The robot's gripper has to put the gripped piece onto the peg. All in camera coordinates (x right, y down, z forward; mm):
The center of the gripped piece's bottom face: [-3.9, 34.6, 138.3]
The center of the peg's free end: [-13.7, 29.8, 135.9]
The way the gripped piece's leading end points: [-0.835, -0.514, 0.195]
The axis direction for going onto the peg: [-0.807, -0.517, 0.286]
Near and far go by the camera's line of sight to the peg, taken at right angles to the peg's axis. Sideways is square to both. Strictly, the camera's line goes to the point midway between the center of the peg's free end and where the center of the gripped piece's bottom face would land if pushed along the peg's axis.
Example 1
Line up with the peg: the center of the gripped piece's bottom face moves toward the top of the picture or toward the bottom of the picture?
down
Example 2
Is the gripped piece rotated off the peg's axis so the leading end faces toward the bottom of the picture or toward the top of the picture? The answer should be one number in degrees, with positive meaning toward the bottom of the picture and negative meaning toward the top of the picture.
2
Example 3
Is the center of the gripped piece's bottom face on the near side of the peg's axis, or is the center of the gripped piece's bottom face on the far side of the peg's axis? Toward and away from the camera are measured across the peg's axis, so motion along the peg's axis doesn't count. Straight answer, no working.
far side
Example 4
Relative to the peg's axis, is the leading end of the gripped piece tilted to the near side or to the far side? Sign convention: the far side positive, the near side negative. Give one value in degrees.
-5
